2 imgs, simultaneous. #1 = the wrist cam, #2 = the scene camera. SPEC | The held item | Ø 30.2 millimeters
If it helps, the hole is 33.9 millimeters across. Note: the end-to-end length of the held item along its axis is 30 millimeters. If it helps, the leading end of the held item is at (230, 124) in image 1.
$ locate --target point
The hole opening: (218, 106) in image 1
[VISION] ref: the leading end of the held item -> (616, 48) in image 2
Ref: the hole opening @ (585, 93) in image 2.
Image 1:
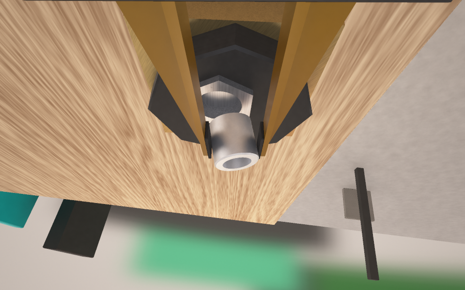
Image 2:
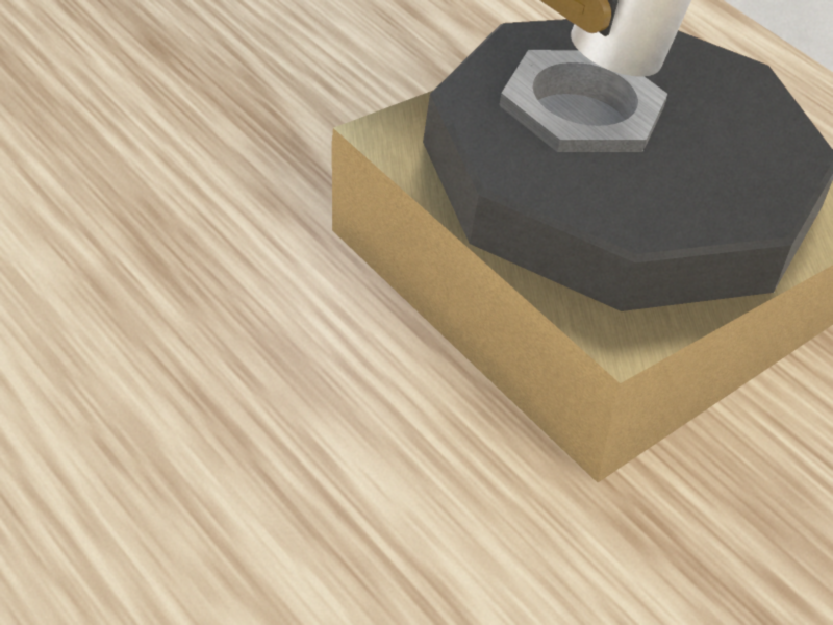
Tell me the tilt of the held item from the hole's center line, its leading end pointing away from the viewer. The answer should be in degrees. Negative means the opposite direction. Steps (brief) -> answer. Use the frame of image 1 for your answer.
If it were straight, the held item would be seen about 57° from end-on
It's seen about 61° from end-on
Its tail end leans 61 - 57 = 4° away from the viewer, so its leading end points toward the viewer
Final answer: -4
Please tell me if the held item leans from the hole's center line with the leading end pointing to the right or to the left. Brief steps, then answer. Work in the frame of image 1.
Leading end at (230, 124)
30 mm back along its center line: (237, 162)
If it were straight, that would be at (229, 162)
The difference has a component of 7.7 px to the right
At about 1.5 px/mm, that's 7.7 / 1.5 = 5.1 mm
Its tail end leans asin(5.1 / 30) = 10° that way, so its leading end points to the left
Final answer: Left
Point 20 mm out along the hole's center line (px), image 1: (217, 129)
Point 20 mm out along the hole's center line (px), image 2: (598, 40)
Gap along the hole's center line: 14.7 mm
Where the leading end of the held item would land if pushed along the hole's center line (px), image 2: (606, 87)
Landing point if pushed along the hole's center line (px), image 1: (230, 107)
